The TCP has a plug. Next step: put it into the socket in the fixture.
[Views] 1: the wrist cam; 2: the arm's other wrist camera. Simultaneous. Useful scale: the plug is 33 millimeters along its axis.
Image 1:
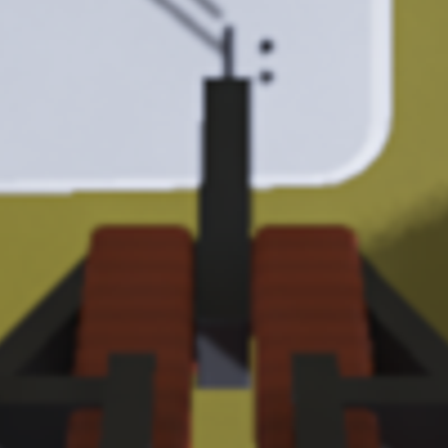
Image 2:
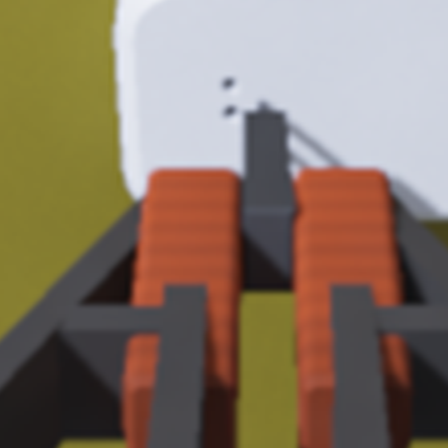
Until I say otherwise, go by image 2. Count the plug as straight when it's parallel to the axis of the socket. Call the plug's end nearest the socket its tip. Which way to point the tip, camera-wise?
Toward the camera.
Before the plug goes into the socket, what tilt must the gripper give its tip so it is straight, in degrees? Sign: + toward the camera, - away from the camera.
+11°
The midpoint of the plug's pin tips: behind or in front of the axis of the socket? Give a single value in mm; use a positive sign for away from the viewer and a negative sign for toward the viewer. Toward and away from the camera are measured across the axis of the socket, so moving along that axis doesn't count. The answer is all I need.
1.6
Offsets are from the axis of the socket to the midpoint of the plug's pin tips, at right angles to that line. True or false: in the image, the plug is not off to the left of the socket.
True
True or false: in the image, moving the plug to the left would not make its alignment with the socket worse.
True
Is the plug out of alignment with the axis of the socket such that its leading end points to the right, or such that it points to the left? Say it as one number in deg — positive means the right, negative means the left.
-1
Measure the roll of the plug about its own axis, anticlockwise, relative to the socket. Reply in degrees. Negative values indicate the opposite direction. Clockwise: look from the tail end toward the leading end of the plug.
-1
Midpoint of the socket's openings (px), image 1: (265, 61)
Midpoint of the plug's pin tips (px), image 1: (229, 43)
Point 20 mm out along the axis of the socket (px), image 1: (270, 190)
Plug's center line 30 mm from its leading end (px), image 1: (222, 323)
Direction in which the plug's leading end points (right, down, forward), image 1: [0.02, -0.64, 0.77]
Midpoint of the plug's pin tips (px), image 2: (262, 120)
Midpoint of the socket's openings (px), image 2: (230, 99)
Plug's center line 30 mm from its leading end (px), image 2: (268, 237)
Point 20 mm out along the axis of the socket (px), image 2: (226, 219)
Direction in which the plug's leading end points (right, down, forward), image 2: [-0.02, -0.28, 0.96]
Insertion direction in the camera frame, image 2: [0.00, -0.46, 0.89]
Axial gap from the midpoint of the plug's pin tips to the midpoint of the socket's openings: 0.5 mm
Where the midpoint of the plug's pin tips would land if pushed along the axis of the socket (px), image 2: (262, 117)
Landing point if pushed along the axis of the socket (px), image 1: (229, 40)
